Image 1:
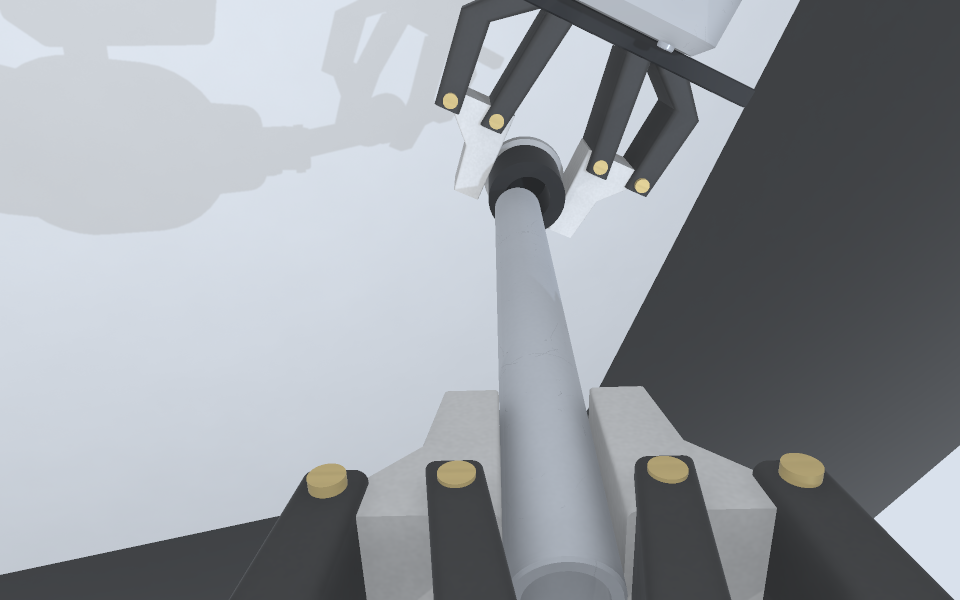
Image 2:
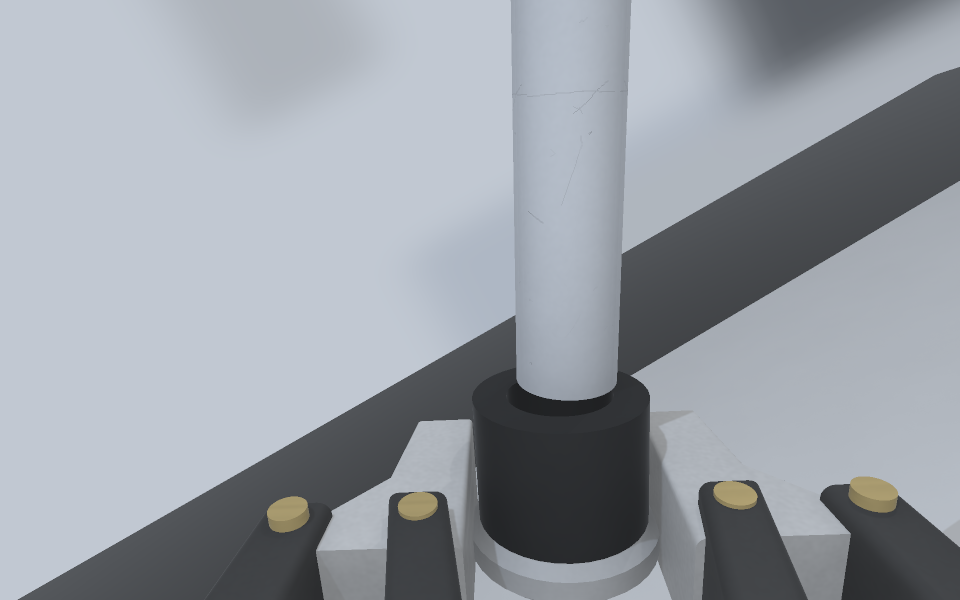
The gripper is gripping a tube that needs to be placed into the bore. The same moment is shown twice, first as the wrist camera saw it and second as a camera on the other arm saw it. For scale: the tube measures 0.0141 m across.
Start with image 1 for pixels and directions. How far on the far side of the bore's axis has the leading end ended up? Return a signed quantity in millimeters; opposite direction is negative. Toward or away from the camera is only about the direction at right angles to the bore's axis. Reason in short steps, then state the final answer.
Image 1: leading end at [517, 209], bore at [526, 199]
Image 2: leading end at [566, 377], bore at [559, 393]
Let g be the gap along the axis, d the offset away from image 1's camera, and s the offset to the right in image 1
s ≈ -3.3 mm
In image 1 it looks 2.7 mm out along the axis: 0.36 g + 0.93 d + 0.02 s = 2.7
In image 2 it looks 2.2 mm out along the axis: 0.92 g + 0.32 d - 0.24 s = 2.2
Solving: g = 0.6 mm, d = 2.8 mm
So: 2.8
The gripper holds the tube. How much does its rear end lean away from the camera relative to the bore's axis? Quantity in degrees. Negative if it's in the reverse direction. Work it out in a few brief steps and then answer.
If it were straight, the tube would be seen about 22° from end-on
It's seen about 19° from end-on
Its rear end leans 22 - 19 = 3° nearer to the camera, so its leading end points further from the camera
So: -3
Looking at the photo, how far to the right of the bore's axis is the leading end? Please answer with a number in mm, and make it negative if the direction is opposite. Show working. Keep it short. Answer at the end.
Leading end at [517, 209], bore at [526, 199]
Gap along the axis ≈ 0.6 mm
Pushed straight in, it lands at [517, 208]
Its miss has a component of 10.8 px to the left
Scale that way ≈ 3.22 px/mm
Offset = 10.8 / 3.22 = 3.4 mm
So: -3.4
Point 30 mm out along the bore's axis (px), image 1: [533, 239]
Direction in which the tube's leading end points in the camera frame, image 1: [0.01, -0.45, 0.89]
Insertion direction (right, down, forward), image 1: [0.01, -0.50, 0.86]
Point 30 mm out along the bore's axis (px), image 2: [553, 168]
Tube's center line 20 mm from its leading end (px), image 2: [567, 239]
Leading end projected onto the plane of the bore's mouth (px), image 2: [566, 381]
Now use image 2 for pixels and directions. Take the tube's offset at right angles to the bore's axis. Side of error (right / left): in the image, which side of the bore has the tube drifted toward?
Right
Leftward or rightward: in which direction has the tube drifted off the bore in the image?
Rightward
